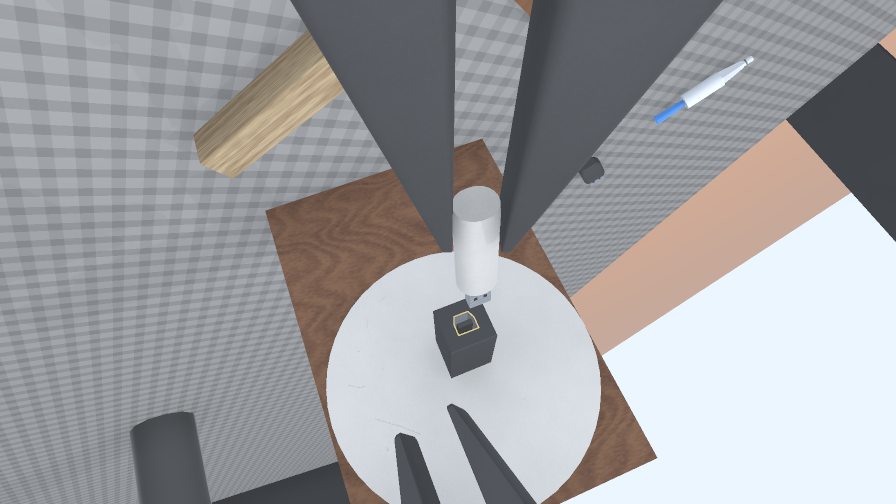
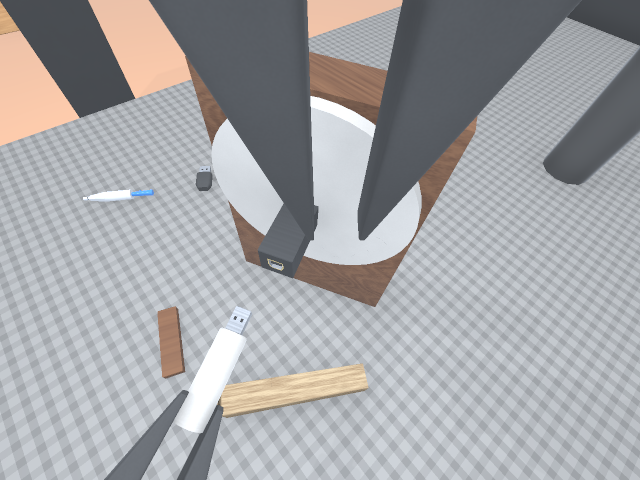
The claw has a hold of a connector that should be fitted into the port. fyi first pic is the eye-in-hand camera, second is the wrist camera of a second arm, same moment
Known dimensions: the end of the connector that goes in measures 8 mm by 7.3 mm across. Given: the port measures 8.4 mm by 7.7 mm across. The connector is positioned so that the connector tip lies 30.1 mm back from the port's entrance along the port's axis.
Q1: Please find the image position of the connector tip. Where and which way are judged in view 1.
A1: [476, 296]
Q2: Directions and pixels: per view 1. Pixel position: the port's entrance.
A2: [464, 322]
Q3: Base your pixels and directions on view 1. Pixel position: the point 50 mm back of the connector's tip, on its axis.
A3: [476, 211]
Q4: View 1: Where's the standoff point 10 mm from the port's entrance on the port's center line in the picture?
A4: [465, 314]
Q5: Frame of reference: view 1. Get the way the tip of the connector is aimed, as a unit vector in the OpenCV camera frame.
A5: [0.05, 0.54, 0.84]
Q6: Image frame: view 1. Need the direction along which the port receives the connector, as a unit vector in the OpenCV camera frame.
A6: [0.01, 0.45, 0.89]
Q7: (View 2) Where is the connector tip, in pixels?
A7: [245, 310]
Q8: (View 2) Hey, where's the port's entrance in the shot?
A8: [275, 265]
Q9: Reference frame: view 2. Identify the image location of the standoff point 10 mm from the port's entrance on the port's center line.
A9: [268, 280]
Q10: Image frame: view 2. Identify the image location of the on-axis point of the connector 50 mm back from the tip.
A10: [193, 417]
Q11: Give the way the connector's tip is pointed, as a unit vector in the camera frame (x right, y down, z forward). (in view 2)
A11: [0.35, -0.83, 0.43]
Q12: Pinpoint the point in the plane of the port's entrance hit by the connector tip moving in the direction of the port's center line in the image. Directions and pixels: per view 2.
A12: [270, 261]
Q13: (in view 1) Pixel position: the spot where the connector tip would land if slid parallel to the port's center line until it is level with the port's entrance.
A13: [473, 324]
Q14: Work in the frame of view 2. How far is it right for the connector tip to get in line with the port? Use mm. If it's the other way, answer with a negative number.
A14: 3.4
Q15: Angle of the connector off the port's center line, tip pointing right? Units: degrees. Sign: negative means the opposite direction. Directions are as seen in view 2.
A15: -1.5
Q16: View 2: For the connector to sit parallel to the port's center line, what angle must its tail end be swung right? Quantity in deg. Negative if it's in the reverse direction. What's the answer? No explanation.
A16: -1.5
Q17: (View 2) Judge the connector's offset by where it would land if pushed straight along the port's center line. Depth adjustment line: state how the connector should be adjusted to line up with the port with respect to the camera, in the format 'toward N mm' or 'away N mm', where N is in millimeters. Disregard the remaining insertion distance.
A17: away 1.0 mm
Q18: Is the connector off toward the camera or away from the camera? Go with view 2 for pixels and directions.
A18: toward the camera
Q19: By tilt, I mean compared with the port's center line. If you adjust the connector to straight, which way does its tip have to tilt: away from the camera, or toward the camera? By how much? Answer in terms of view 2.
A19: Away from the camera, 6.3 degrees
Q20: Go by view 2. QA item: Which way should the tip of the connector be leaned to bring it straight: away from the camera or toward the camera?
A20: The tip should be leaned 6.3° away from the camera.
